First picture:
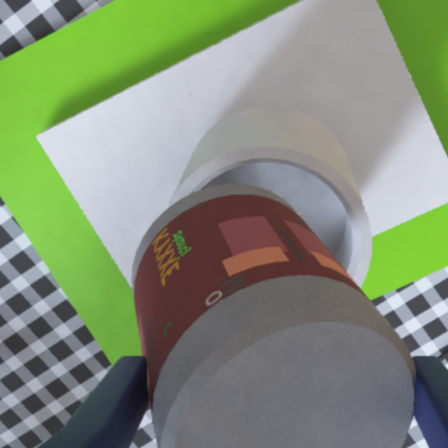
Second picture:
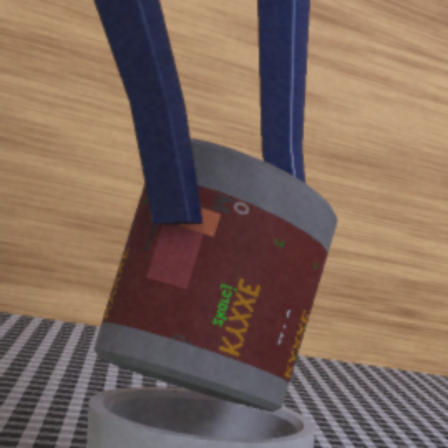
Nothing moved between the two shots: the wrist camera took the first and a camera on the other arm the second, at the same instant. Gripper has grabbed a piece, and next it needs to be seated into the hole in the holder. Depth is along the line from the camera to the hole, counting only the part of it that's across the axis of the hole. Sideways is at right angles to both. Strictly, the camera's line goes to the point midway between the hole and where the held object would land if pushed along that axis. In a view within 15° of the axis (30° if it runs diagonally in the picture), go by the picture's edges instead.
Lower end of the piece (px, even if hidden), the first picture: (223, 265)
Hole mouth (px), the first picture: (266, 247)
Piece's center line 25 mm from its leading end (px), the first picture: (246, 315)
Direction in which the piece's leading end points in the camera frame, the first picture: [-0.31, -0.26, 0.91]
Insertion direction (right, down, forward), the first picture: [0.00, -0.25, 0.97]
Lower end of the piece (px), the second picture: (190, 386)
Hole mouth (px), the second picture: (208, 413)
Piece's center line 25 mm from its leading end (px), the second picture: (214, 306)
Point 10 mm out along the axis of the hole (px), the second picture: (211, 381)
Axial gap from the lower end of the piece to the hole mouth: 10.0 mm
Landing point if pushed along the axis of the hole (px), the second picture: (187, 418)
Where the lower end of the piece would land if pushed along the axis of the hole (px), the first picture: (226, 249)

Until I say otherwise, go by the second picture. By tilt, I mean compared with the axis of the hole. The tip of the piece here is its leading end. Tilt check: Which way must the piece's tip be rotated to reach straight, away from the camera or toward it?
The tip must be rotated 15° away from the camera.

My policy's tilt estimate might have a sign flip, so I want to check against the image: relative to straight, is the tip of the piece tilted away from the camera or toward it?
The tip is tilted toward the camera.

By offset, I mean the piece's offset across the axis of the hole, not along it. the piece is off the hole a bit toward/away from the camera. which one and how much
toward, 10.7 mm

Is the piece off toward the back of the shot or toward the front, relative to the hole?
Toward the front

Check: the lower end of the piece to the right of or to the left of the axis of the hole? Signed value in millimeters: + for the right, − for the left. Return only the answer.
-5.7

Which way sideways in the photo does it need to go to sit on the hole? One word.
right

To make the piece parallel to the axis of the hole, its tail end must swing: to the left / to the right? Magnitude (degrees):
Left, 11 deg
